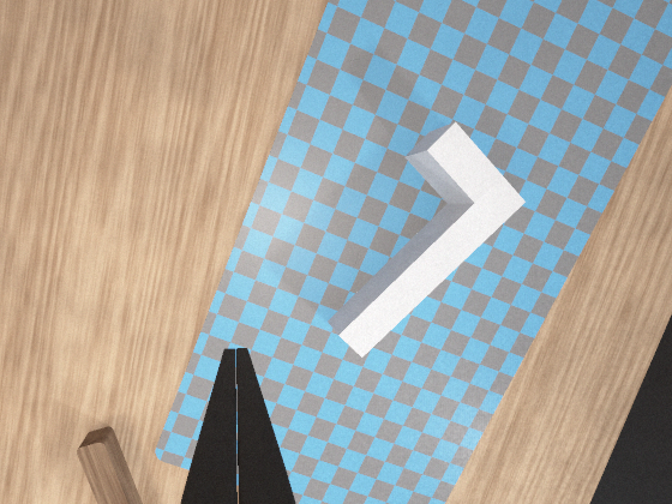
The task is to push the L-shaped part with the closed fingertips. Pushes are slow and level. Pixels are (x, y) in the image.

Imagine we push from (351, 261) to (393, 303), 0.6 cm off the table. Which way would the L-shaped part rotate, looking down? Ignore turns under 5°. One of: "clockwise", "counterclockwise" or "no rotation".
counterclockwise
